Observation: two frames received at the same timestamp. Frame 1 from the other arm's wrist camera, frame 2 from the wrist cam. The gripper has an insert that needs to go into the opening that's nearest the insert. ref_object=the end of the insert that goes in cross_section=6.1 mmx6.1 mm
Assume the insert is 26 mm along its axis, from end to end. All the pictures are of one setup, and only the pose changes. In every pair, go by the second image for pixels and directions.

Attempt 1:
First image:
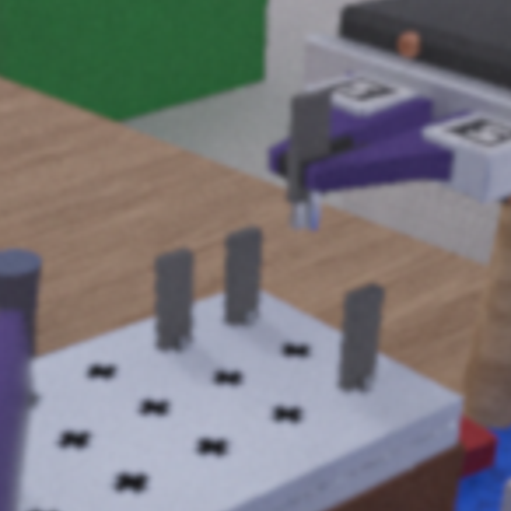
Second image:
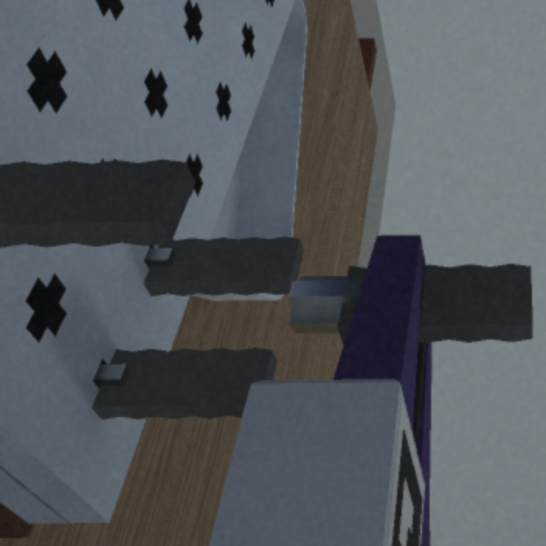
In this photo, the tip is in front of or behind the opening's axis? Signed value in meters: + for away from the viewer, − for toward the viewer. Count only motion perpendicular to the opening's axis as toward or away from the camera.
0.0000

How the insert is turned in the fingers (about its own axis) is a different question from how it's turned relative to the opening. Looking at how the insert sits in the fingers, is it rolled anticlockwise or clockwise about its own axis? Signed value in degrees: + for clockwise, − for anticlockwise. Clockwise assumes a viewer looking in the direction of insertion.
0

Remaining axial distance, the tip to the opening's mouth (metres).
0.0281 m

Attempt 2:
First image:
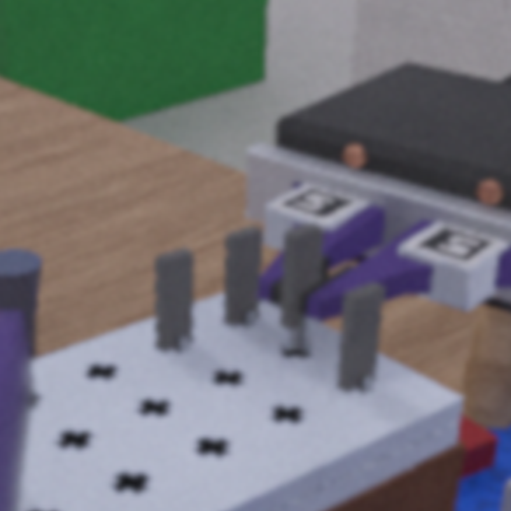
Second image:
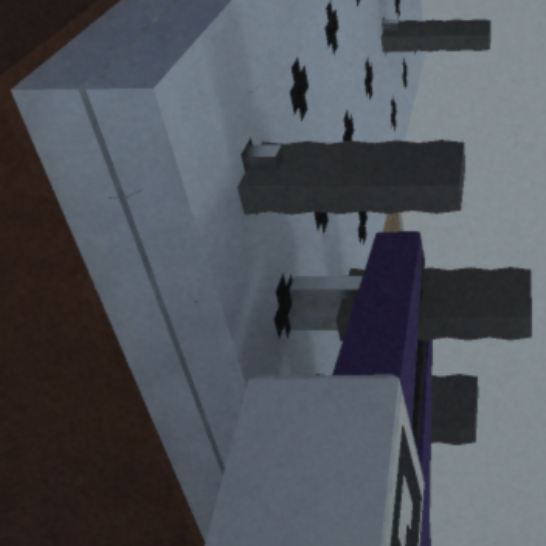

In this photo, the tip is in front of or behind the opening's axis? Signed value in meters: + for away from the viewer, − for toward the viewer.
-0.0002

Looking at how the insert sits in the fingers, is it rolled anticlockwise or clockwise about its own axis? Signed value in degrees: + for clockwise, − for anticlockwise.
12

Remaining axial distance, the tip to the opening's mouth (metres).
0.0013 m
